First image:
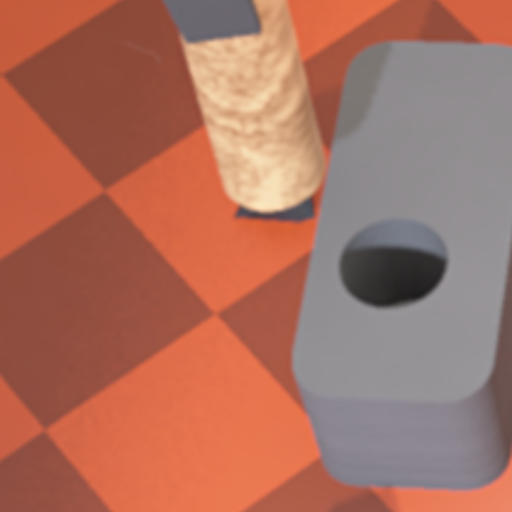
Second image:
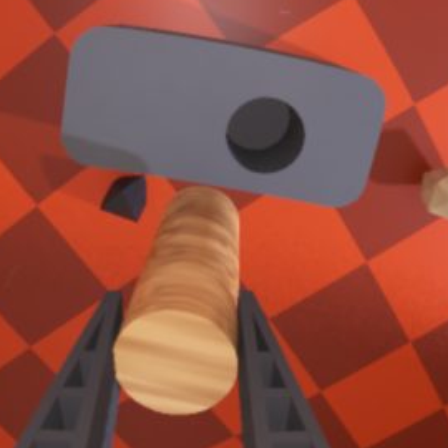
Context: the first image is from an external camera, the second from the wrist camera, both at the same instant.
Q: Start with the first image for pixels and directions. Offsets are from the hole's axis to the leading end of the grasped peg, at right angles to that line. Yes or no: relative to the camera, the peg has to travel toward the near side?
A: Yes
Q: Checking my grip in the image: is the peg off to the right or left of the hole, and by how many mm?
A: Left, 21 mm
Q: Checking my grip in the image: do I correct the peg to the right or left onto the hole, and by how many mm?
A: Right, 21 mm
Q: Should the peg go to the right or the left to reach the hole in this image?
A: The right
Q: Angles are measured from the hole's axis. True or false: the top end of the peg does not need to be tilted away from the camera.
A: True
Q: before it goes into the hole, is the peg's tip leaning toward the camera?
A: yes
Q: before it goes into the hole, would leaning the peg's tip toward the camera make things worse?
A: yes
